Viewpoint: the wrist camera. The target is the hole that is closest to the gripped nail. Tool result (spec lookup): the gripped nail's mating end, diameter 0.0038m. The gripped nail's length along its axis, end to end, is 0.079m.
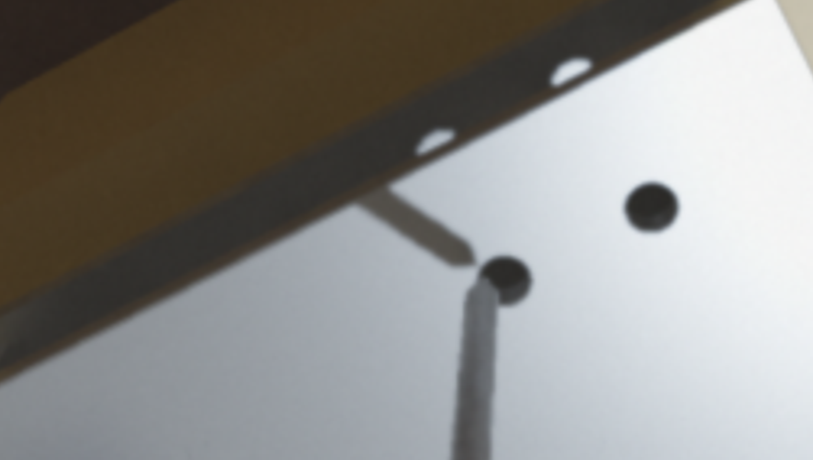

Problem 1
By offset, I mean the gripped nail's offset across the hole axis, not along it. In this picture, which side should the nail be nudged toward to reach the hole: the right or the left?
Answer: It should be nudged toward the right.

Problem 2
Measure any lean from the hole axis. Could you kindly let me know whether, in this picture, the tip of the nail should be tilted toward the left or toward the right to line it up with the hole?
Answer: The tip should be tilted toward the left.

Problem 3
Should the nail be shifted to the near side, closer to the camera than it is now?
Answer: No

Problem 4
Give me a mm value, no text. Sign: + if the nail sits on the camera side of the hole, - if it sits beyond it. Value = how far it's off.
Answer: 1

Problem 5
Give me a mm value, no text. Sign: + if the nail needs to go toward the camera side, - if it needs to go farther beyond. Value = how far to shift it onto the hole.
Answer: -1
